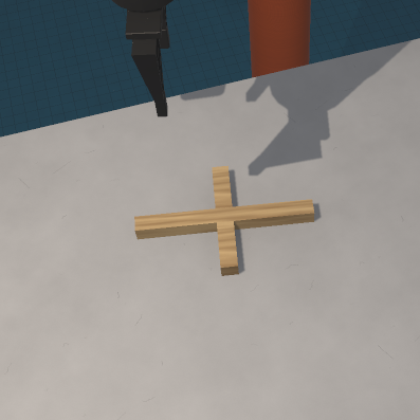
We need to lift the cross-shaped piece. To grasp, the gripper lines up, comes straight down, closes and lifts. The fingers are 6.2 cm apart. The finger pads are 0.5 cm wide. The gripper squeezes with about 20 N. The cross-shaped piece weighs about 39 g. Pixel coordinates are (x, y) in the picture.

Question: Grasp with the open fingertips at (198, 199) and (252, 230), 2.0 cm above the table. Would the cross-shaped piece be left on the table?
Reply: Yes
